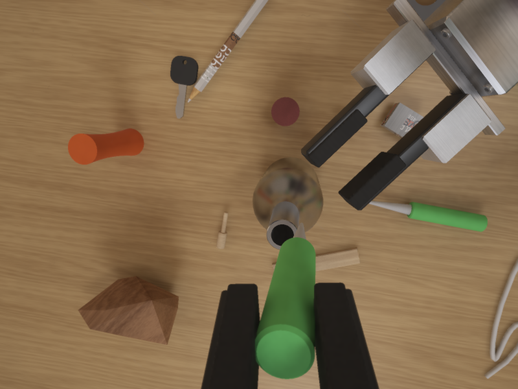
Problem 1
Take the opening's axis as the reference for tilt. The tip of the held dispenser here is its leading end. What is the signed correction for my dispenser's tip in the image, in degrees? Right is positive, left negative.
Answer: -3°
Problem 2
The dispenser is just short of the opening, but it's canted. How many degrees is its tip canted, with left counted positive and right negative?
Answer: -3°
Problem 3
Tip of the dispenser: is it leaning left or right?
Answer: Right.
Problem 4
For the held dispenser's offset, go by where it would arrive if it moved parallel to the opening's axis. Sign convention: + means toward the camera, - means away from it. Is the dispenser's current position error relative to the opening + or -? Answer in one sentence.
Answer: The error is +.
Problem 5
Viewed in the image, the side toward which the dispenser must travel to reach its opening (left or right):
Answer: Left
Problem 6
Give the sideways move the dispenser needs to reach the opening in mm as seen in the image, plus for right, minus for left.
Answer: -10 mm
